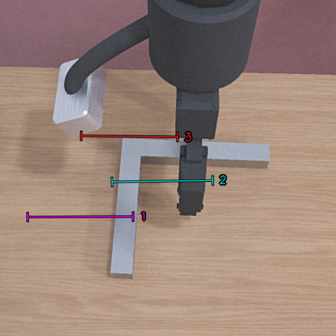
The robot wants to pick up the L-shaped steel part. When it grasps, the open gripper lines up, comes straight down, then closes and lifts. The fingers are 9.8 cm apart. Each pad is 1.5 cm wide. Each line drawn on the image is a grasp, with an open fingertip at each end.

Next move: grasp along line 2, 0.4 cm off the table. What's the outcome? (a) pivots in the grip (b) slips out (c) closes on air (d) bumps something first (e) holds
e
